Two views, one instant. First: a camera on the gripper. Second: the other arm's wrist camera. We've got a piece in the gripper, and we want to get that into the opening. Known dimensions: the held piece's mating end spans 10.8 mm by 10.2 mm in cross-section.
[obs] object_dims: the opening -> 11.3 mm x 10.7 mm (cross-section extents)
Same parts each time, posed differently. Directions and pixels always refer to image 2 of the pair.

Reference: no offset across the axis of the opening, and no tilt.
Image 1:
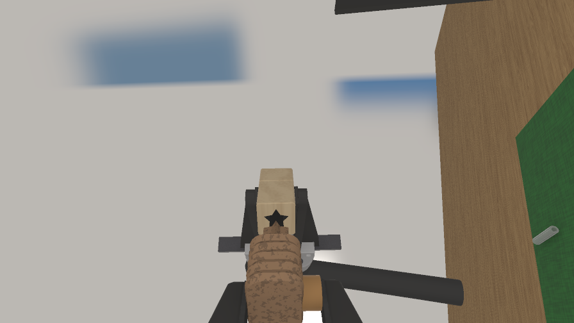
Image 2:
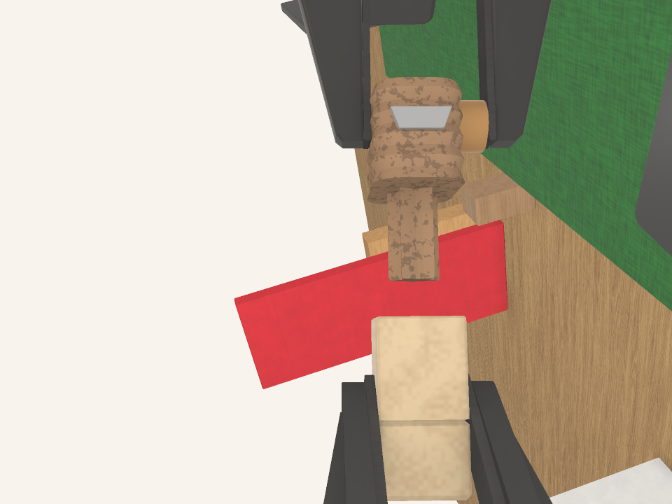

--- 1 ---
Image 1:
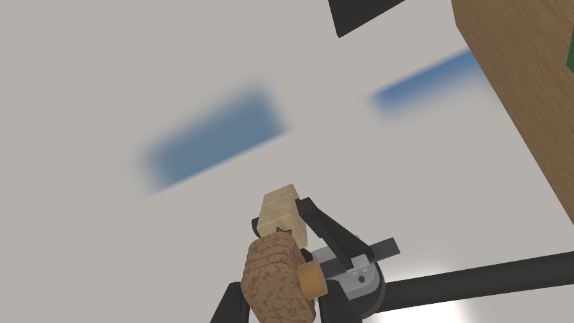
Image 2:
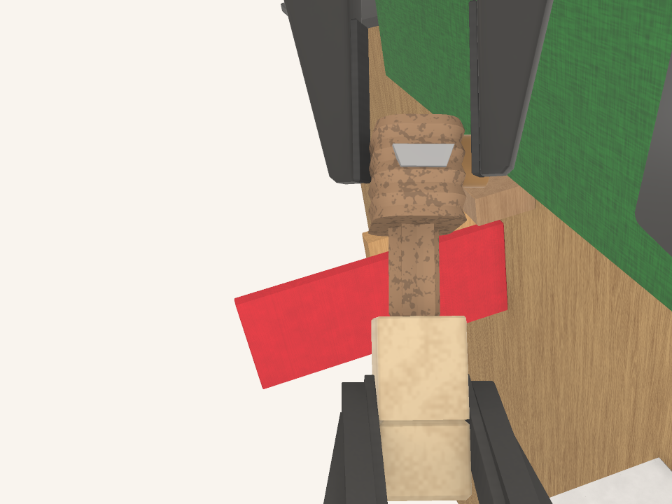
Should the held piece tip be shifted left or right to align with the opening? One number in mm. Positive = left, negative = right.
-0.1
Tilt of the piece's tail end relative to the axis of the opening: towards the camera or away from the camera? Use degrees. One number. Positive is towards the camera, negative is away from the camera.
0
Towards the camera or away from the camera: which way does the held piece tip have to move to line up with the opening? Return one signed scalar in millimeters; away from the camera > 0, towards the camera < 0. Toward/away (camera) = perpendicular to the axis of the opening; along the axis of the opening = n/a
+0.1
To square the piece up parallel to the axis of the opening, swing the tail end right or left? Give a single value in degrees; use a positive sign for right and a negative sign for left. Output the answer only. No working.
-1
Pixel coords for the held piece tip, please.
(415, 316)

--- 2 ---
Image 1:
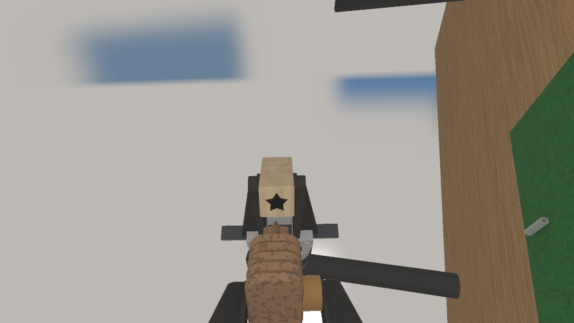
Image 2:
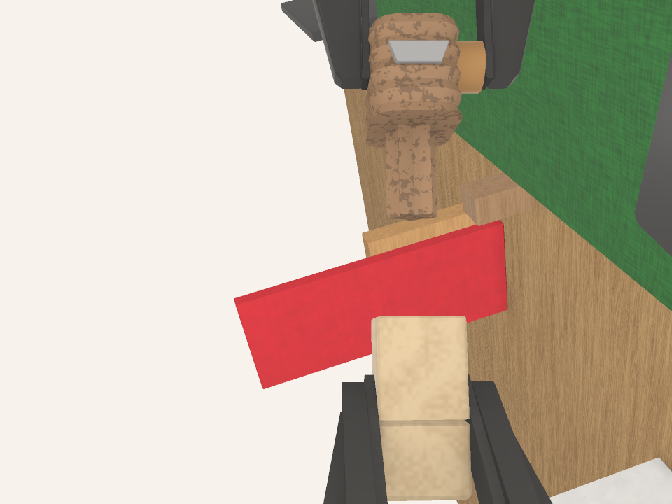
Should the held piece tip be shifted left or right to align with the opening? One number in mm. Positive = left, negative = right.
-0.1
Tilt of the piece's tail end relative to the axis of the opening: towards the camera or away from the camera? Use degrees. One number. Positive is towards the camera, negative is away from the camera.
0
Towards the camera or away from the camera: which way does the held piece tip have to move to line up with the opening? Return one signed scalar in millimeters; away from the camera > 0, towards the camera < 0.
0.0
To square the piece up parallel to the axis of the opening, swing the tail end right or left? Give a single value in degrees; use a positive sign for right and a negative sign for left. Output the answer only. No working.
0
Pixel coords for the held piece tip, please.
(413, 217)

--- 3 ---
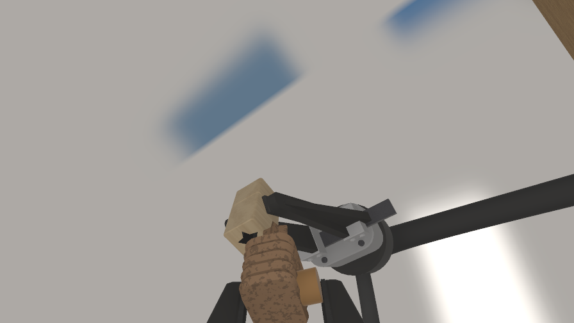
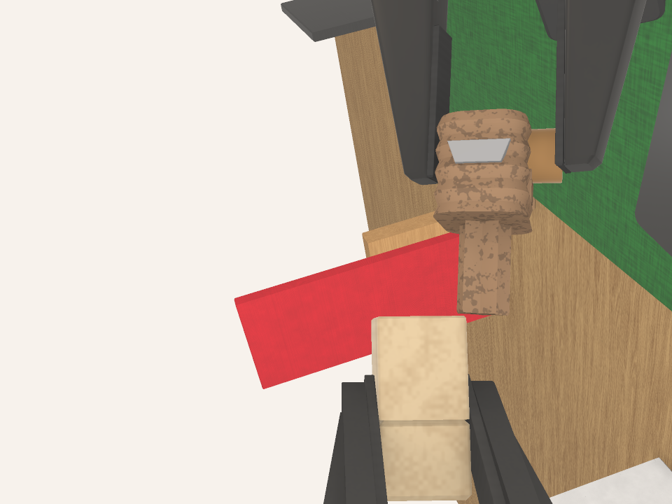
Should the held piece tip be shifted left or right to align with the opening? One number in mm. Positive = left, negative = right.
+13.4
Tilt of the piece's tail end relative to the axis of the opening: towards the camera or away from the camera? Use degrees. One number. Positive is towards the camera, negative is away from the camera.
-1
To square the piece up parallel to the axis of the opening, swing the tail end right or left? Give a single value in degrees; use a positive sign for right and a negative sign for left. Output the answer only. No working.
-4
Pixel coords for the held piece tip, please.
(481, 314)

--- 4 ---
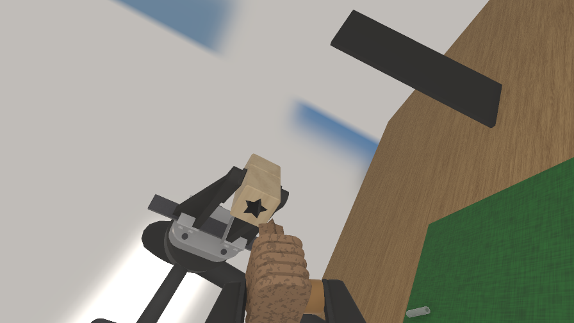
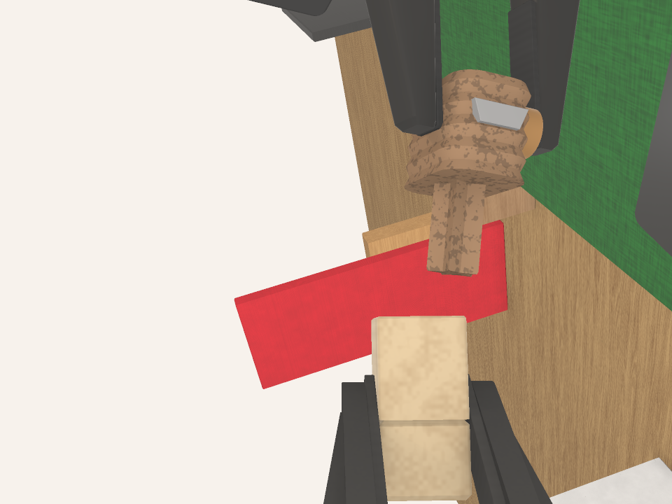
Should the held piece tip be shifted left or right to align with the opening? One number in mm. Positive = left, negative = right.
+7.9
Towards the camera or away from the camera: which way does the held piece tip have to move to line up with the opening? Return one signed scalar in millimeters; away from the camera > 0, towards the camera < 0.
-1.2
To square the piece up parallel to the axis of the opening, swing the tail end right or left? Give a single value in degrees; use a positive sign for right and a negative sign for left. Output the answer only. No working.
-7
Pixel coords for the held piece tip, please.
(453, 273)

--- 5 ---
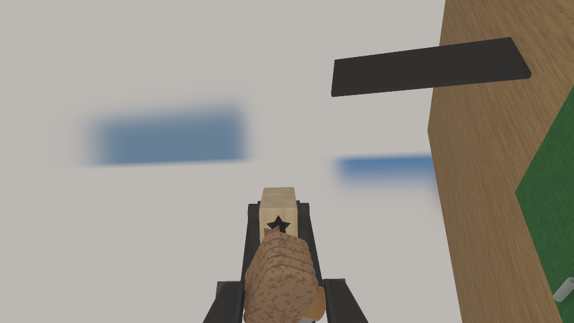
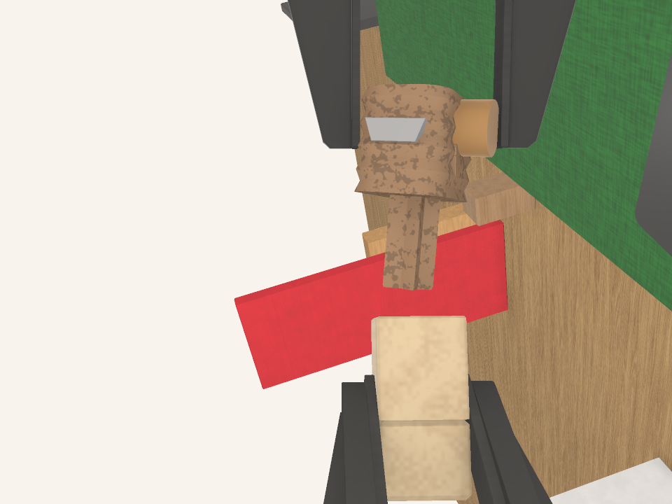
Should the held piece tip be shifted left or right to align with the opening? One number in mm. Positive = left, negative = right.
-2.1
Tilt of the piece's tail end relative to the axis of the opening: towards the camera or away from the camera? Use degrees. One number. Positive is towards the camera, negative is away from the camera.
+9
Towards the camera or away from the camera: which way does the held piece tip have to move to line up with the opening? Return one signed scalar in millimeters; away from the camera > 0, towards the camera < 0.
+1.1
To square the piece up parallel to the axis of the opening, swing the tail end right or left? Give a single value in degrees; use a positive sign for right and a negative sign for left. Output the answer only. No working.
-6
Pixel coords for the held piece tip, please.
(405, 287)
